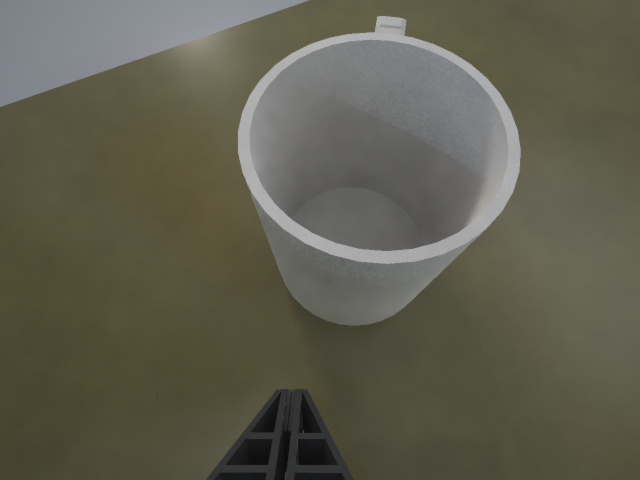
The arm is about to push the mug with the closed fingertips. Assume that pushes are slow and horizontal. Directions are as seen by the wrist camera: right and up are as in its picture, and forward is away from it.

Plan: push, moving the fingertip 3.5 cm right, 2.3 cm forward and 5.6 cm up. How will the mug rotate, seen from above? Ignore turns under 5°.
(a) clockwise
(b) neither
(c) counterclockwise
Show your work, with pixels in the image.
The push goes from (292, 408) to (384, 240).
In the image, it goes mostly up.
The center of mass is at (360, 204). Projected to the push's height, it's at (364, 187).
The push's line passes right of the center of mass.
Pushing up, right of the center of mass, turns it counterclockwise.
Answer: c
